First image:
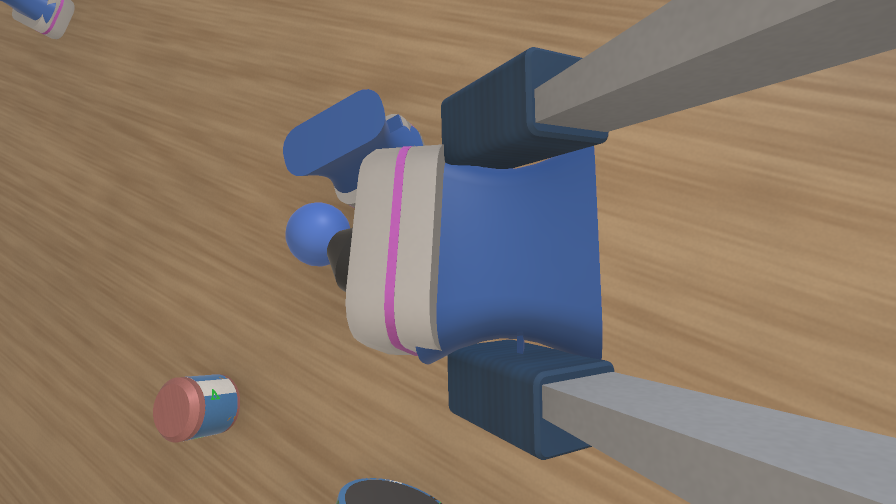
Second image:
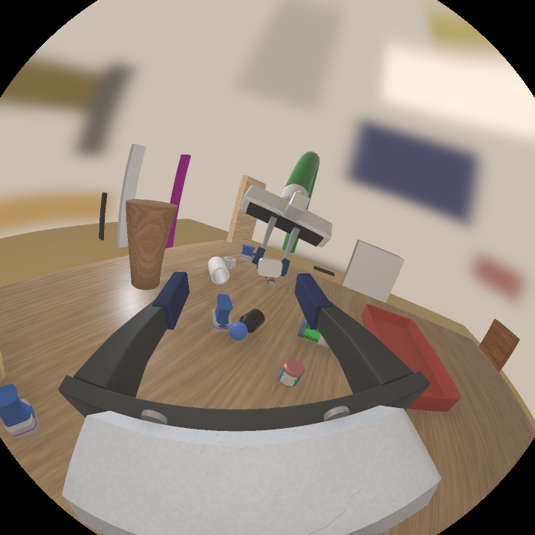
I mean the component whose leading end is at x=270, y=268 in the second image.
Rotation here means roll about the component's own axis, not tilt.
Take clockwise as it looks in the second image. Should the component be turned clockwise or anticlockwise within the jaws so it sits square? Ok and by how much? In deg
clockwise, 18°

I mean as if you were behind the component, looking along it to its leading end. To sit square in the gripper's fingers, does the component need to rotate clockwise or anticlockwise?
anticlockwise
